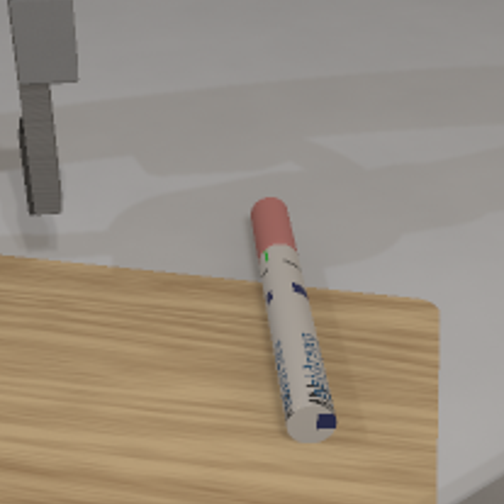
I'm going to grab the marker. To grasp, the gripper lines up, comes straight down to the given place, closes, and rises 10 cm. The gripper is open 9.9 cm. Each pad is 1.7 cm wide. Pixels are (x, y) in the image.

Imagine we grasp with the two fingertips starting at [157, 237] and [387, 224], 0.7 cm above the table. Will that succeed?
Yes.
